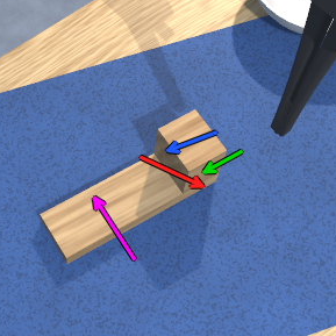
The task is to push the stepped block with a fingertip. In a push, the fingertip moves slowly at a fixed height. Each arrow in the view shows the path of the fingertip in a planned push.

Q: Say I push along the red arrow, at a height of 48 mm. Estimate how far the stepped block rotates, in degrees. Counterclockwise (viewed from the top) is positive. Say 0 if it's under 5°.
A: 0
